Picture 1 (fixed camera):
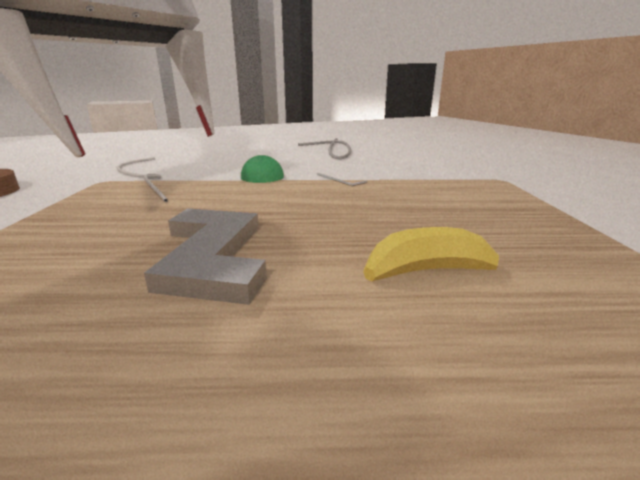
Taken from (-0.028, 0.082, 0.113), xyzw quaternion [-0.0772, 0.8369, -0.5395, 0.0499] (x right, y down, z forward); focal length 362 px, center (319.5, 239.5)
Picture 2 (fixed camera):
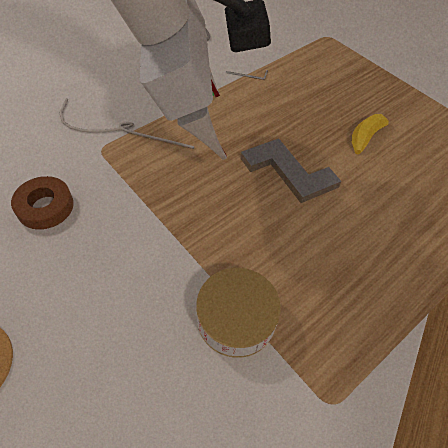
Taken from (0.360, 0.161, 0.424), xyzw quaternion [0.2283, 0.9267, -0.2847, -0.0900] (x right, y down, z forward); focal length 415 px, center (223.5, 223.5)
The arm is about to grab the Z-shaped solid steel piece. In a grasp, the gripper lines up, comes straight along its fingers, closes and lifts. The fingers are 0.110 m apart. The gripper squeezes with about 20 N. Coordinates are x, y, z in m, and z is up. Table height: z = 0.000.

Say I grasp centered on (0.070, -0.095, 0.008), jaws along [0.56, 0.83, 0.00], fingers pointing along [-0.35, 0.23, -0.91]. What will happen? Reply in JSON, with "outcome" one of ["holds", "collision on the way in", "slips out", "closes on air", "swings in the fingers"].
{"outcome": "swings in the fingers"}
